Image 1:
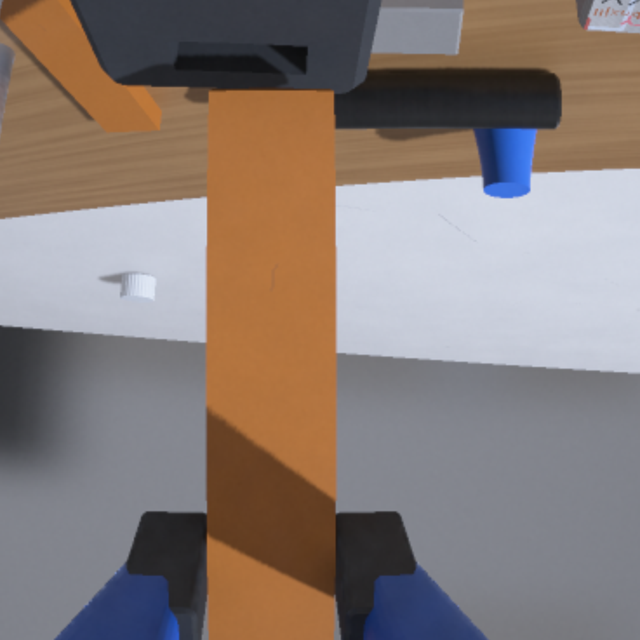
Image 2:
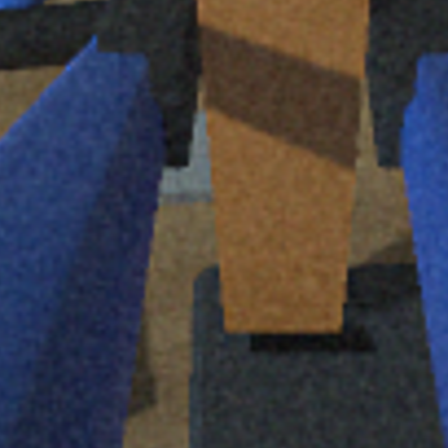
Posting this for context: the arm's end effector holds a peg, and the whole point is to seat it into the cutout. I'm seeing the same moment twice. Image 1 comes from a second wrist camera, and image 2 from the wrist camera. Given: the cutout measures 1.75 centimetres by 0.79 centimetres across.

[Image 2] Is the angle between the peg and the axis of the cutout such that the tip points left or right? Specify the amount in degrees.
right, 5°
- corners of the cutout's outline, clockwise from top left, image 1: (167,41), (307,46), (306,75), (175,70)
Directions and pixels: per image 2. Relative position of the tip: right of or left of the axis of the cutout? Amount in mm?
left, 4.4 mm
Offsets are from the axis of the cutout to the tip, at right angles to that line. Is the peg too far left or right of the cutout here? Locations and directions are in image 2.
left
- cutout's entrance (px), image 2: (313,328)
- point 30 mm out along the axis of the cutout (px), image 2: (334,243)
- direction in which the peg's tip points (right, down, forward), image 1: [0.00, -1.00, 0.06]
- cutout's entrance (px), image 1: (238,58)
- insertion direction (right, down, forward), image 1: [0.06, -0.98, 0.18]
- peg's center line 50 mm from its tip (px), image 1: (271,495)
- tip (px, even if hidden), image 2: (283,315)
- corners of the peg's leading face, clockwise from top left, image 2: (230,299), (335,299), (337,329), (229,329)
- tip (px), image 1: (271,94)
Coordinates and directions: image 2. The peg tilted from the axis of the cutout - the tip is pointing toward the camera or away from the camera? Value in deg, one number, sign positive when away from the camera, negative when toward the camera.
-6
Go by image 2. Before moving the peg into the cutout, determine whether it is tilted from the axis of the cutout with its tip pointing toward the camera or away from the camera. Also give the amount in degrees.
toward, 6°
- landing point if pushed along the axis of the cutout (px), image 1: (273,60)
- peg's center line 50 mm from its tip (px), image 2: (283,86)
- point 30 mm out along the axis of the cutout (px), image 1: (220,285)
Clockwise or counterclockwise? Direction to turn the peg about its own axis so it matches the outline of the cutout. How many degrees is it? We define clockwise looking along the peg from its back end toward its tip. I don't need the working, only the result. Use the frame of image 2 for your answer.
counterclockwise, 1°
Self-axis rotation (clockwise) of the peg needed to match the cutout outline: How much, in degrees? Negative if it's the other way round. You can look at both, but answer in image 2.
-1
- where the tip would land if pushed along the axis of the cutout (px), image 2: (281,326)
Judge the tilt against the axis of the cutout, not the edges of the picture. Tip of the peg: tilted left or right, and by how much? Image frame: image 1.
Left by 4°
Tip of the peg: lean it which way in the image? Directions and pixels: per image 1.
Right
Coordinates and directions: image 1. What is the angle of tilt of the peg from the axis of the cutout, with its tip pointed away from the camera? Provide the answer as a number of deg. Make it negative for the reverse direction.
-7
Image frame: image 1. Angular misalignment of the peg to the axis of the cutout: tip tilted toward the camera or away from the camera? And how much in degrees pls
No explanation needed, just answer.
toward, 7°
